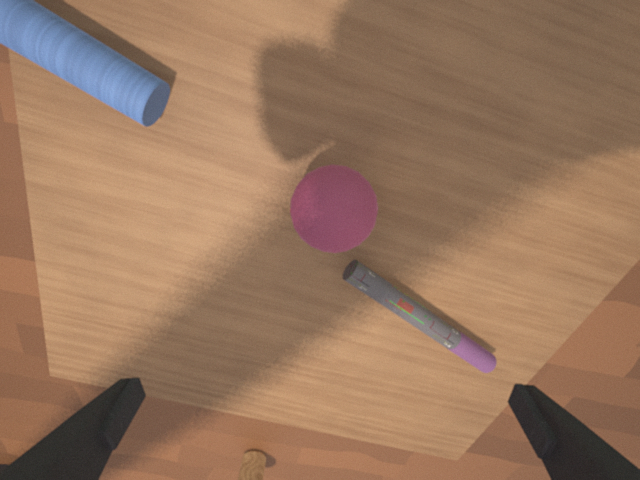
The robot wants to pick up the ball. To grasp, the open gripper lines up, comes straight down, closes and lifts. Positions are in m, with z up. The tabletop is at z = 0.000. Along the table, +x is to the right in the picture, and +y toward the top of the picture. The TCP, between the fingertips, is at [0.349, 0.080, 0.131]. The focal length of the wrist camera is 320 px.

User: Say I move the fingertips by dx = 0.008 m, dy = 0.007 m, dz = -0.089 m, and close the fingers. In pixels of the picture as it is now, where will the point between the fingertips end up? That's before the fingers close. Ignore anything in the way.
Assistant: [342, 226]

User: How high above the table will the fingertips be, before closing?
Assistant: 0.043 m

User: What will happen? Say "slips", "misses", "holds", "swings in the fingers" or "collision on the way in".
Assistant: slips

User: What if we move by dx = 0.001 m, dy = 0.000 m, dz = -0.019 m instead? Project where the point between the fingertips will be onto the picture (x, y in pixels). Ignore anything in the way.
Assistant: [327, 336]

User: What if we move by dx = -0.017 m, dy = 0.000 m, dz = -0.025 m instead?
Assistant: [276, 324]

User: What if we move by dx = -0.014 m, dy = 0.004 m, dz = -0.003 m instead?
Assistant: [274, 367]

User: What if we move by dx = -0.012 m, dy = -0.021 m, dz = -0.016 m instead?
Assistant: [290, 387]

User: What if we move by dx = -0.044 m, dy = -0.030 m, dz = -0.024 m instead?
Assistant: [208, 385]

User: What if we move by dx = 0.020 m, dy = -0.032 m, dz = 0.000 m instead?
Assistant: [389, 459]

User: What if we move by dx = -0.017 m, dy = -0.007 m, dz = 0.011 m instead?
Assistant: [254, 446]

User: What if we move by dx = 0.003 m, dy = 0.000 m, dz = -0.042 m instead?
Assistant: [332, 293]
